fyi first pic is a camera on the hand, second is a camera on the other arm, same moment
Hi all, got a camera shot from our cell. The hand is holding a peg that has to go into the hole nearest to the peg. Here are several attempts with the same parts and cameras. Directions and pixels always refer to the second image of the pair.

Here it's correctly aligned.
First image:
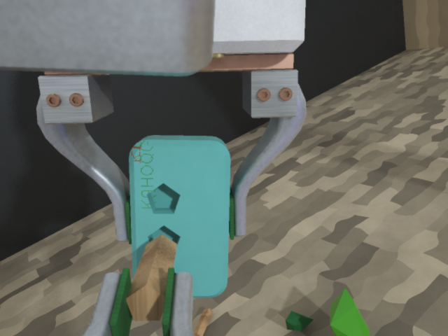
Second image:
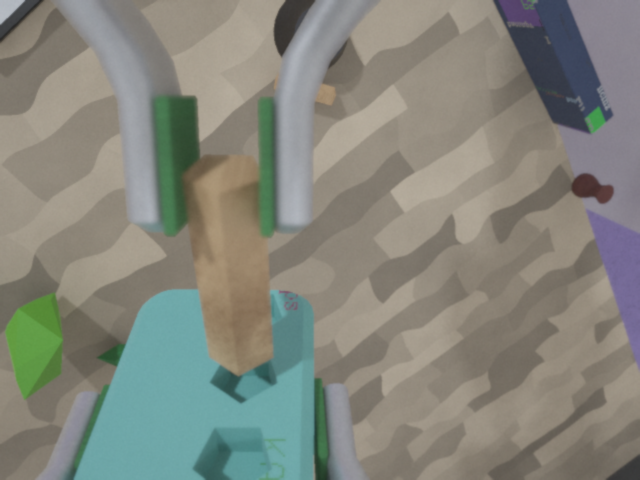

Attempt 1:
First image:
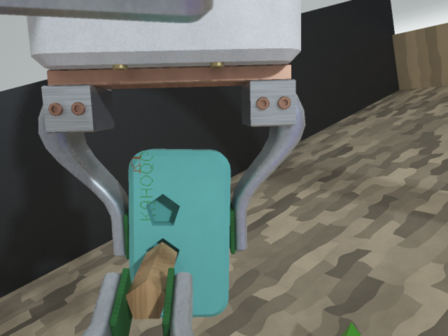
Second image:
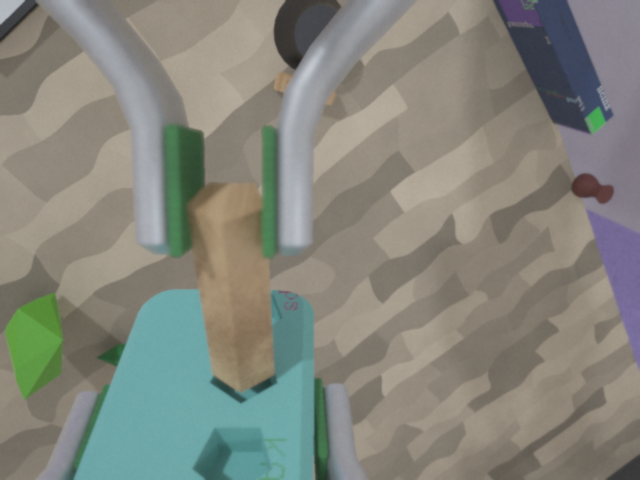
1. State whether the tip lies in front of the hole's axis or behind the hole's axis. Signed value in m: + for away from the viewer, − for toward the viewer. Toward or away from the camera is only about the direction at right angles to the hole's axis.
0.0001

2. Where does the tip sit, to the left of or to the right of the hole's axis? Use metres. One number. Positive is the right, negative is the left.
0.0001
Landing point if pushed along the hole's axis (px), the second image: (245, 373)
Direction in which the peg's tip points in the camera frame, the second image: [-0.02, 0.80, 0.60]
